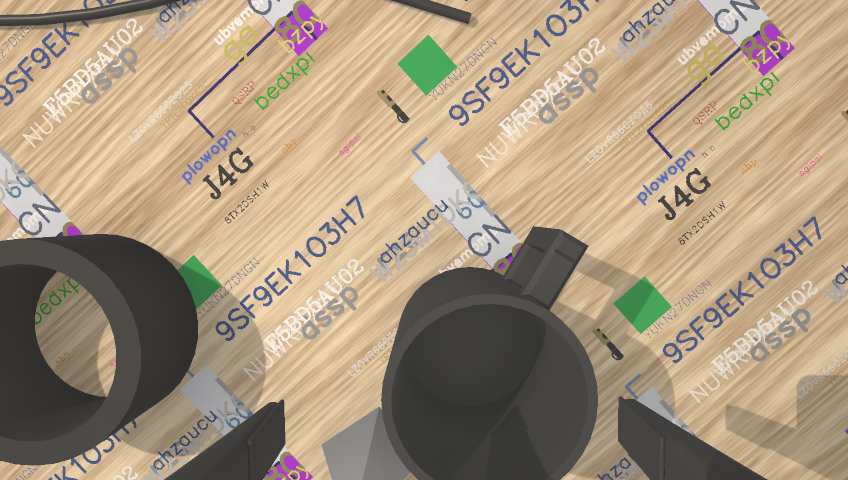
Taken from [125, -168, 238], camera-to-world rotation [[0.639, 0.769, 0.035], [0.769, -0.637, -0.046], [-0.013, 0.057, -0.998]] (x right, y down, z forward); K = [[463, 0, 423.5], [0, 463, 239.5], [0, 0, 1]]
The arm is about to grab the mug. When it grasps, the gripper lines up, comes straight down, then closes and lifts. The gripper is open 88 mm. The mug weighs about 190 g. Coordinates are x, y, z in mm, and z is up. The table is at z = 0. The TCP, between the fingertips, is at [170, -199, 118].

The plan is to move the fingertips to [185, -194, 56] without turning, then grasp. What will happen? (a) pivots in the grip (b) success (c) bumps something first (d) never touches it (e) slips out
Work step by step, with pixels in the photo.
Open fingertips: [365, 373] and [586, 371]
Their height above the table: 56 mm
Way in: clear.
The fingers overlap it by 24 mm from their tips.
Width at the pads: 74 mm
Once gripped, the pads press on it head-on.
Weight: about 190 g
Center of mass: [483, 347], 3 mm horizontally from the middle of where it's gripped
The pads can hold that.
Answer: b
